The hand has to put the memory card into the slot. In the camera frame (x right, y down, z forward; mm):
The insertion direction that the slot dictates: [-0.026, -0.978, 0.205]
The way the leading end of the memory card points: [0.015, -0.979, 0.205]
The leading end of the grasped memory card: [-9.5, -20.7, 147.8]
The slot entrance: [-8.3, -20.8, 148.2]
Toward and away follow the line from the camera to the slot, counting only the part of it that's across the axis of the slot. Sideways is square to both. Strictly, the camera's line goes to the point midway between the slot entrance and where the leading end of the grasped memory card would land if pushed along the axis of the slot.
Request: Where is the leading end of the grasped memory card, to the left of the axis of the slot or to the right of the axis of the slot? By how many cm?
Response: left, 0.1 cm
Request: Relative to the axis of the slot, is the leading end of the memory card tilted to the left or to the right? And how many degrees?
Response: right, 2.3°
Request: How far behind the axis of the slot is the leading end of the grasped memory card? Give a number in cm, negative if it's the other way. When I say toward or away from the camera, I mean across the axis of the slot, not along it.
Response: 0.0
